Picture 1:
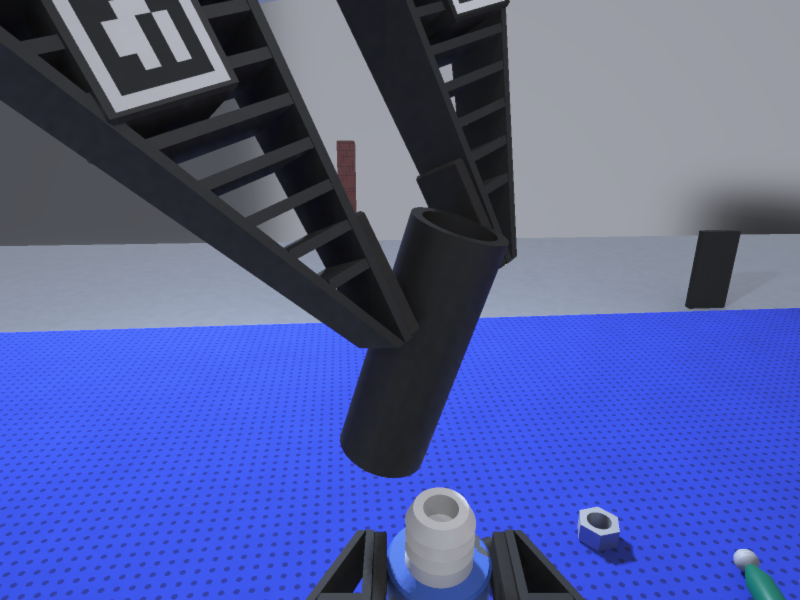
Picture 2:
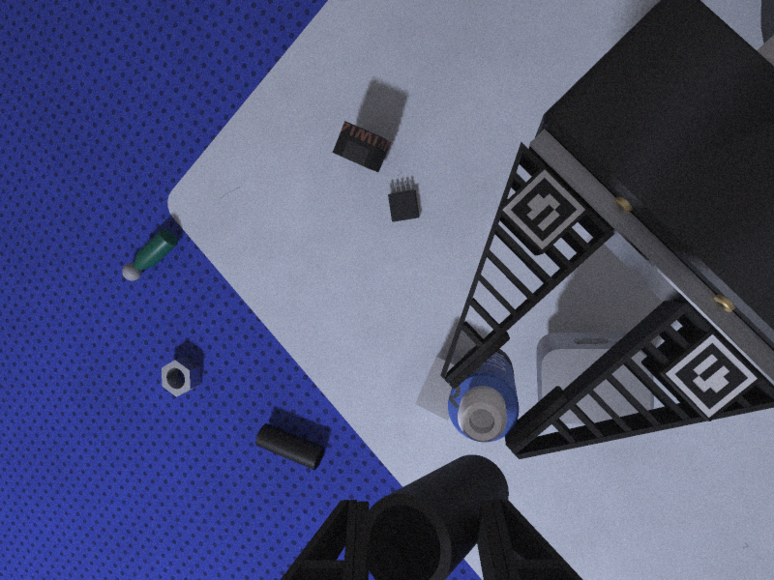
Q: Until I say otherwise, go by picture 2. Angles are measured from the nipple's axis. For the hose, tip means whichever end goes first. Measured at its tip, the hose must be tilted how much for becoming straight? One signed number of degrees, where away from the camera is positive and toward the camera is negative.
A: -10°
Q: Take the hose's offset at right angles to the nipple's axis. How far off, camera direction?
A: 17.3 mm too far from the camera.
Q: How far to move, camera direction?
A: 17.3 mm toward the camera.
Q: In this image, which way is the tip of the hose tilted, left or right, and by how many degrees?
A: Right, 14 degrees
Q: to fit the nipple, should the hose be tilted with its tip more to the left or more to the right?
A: left
